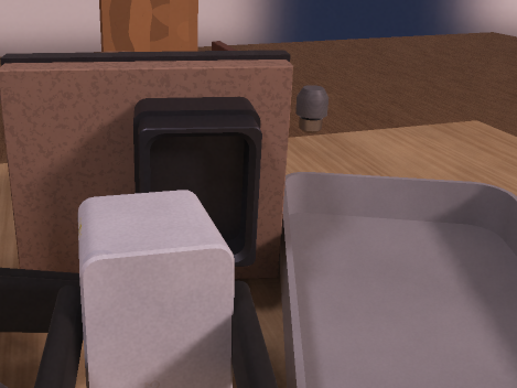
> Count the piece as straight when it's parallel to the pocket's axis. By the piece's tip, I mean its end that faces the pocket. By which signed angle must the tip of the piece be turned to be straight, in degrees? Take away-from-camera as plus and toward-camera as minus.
-5°

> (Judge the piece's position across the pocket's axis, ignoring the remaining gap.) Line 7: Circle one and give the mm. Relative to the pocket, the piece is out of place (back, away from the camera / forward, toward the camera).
Forward, toward the camera, 1.8 mm

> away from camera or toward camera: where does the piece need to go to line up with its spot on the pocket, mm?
away from camera, 1.8 mm

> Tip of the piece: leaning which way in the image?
Left

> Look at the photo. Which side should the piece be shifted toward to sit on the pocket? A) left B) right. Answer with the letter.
B
